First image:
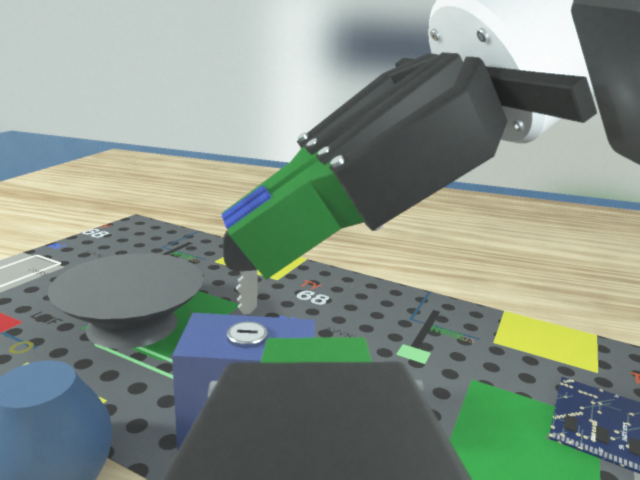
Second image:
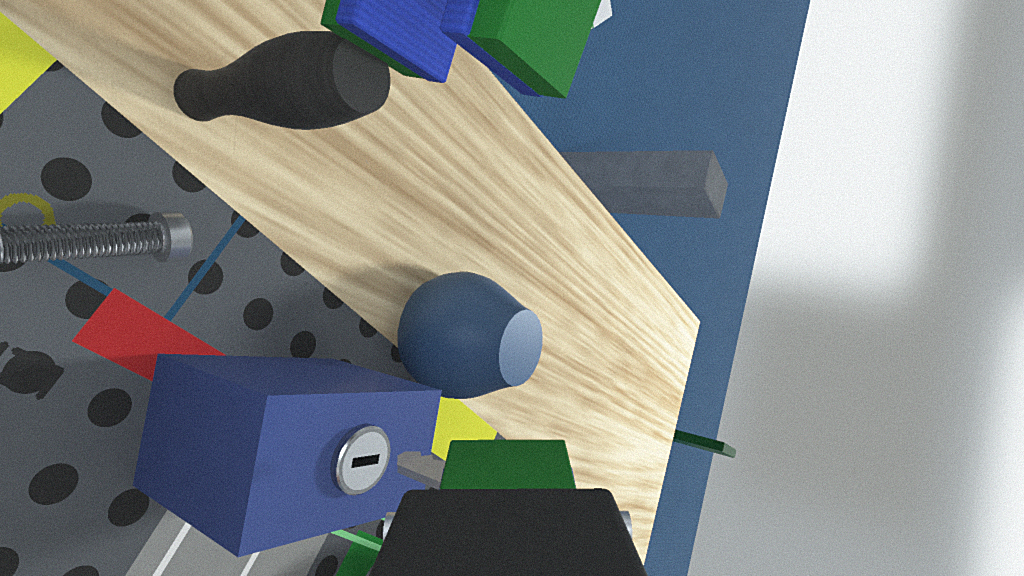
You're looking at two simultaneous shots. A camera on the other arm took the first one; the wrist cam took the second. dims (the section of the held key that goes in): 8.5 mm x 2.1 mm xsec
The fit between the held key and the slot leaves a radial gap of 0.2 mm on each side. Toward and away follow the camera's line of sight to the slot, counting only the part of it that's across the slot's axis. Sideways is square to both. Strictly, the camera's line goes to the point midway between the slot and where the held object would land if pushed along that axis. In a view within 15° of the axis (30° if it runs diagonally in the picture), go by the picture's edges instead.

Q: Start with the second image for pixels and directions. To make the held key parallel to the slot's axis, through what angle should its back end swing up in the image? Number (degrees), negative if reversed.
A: 0

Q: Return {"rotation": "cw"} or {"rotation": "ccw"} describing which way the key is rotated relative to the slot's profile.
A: {"rotation": "ccw"}

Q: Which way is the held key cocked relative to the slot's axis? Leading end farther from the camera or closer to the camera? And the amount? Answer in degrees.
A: 0 deg
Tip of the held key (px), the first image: [246, 312]
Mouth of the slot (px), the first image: [247, 331]
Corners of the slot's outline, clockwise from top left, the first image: [237, 329], [258, 330], [257, 333], [236, 332]
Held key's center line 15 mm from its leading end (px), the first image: [246, 280]
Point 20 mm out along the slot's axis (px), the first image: [247, 290]
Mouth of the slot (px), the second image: [365, 460]
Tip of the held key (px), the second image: [401, 457]
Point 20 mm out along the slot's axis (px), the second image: [424, 485]
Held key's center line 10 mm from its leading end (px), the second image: [432, 469]
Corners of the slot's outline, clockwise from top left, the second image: [352, 457], [379, 453], [378, 463], [350, 468]
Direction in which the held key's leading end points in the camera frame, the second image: [-0.82, -0.12, 0.57]
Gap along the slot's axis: 11.7 mm
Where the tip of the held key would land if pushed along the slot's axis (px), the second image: [368, 444]
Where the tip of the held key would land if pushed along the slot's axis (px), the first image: [246, 336]
